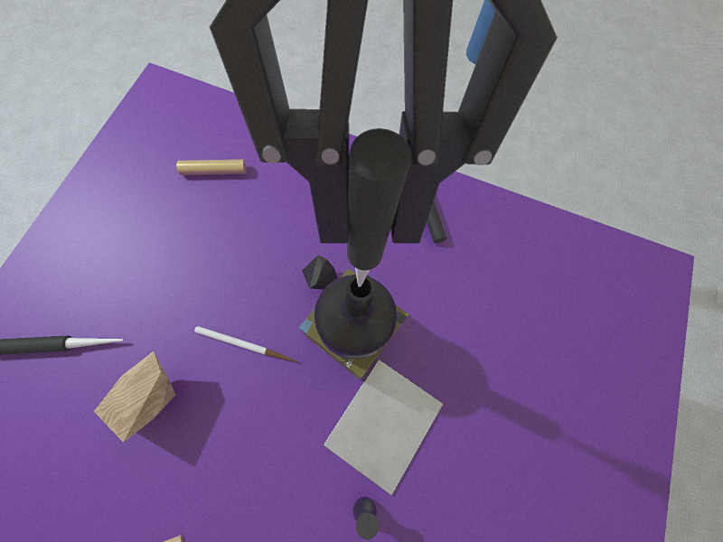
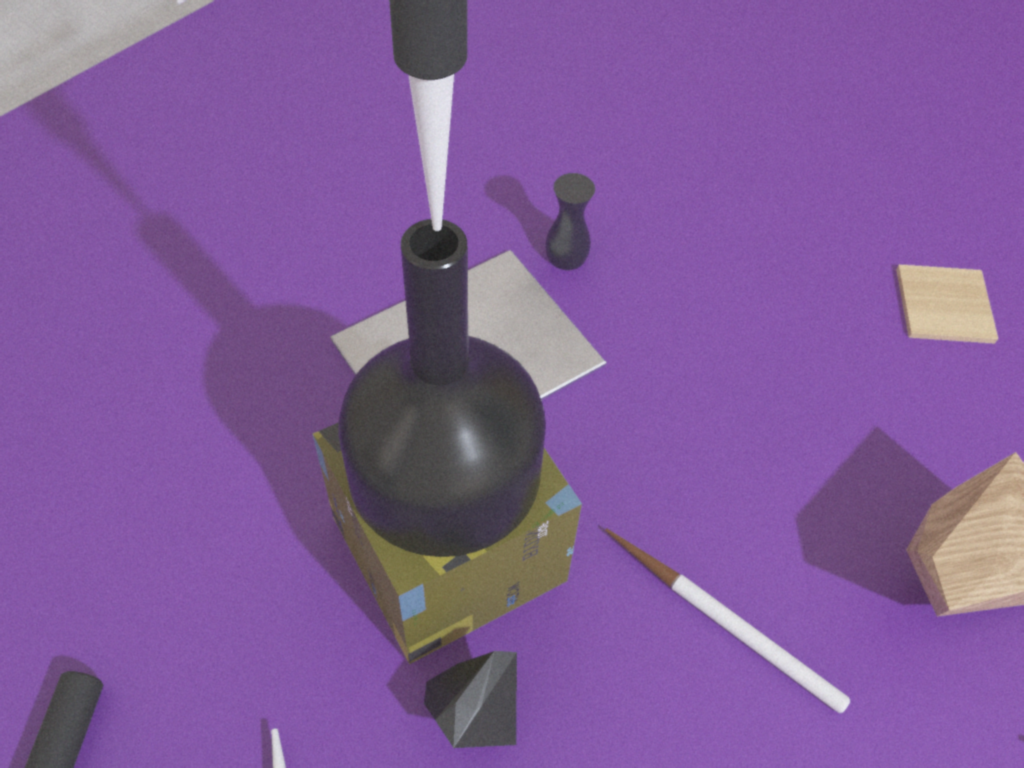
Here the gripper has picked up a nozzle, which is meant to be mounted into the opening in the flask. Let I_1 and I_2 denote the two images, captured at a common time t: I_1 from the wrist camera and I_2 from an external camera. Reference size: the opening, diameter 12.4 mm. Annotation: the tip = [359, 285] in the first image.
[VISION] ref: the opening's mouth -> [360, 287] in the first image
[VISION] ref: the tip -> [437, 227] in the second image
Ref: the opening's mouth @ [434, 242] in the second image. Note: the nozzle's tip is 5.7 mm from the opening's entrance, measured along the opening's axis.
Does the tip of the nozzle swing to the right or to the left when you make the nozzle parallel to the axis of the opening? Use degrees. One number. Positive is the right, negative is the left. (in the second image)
0
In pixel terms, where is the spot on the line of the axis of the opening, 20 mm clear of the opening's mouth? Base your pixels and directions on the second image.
[431, 185]
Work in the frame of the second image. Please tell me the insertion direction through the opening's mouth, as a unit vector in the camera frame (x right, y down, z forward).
[-0.03, 0.56, 0.83]
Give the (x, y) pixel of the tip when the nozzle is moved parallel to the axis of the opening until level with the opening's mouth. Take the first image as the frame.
[359, 287]
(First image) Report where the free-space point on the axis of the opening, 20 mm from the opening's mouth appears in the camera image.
[362, 277]
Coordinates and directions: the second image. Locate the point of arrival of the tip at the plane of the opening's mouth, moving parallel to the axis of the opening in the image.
[437, 242]
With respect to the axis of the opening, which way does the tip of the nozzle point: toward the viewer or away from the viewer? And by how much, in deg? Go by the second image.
0°
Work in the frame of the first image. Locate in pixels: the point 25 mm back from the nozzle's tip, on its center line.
[361, 272]
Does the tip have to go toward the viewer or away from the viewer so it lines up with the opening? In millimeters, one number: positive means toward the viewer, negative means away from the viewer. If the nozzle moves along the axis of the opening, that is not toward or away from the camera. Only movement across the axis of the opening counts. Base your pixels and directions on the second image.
-0.2
